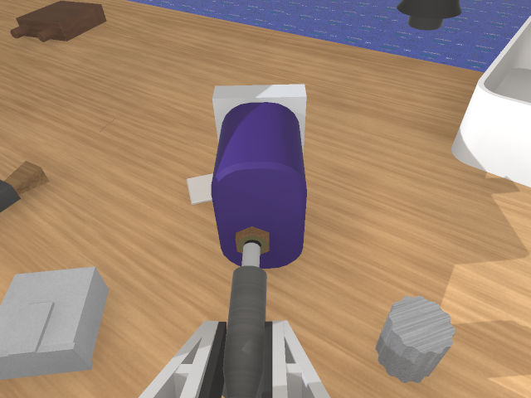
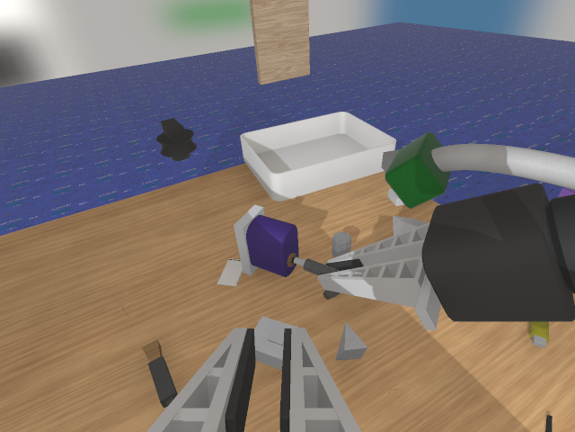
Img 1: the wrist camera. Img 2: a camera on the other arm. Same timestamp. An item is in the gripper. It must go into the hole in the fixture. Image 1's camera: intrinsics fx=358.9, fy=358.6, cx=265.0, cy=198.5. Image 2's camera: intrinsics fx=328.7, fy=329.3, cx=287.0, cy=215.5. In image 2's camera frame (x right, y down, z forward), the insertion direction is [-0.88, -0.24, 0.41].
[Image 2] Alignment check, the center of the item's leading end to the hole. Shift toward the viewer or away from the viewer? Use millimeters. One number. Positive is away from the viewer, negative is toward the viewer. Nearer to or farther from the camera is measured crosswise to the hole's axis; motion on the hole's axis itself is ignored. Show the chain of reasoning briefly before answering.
Image 2: tip at x=294, y=259, hole at x=293, y=260
Image 1: tip at x=251, y=245, hole at x=252, y=245
Let g be the gap along the axis, d the offset away from image 2's camera, and s the offset downward in image 2
s ≈ -1.0 mm
In image 2 it looks 1.0 mm out along the axis: 0.93 g + 0.36 d = 1.0
In image 1 it looks -0.2 mm across the axis (right is positive): 0.72 d - 0.7 s = -0.2
Solving: g = 1.6 mm, d = -1.2 mm
Answer: +1.2
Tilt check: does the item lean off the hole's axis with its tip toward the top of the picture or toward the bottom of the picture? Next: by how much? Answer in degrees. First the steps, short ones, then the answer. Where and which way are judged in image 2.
Tip at x=294, y=259
30 mm back along its center line: x=326, y=272
If it were straight, that would be at x=326, y=270
The difference has a component of 1.6 px toward the bottom of the picture
At about 1.23 px/mm, that's 1.6 / 1.23 = 1.3 mm
Its rear end leans asin(1.3 / 30) = 2° that way, so its tip points toward the top of the picture
Answer: 2° up
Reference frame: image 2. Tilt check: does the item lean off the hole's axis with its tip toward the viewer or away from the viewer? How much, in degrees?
1° toward
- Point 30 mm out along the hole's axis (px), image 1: x=249, y=332
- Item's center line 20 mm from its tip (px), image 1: x=248, y=302
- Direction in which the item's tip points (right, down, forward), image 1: [0.03, -0.72, 0.70]
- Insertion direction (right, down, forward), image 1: [0.01, -0.69, 0.72]
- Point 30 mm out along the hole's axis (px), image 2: x=325, y=271
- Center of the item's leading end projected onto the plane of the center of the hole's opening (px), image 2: x=292, y=259
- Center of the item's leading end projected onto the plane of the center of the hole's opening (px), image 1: x=252, y=242
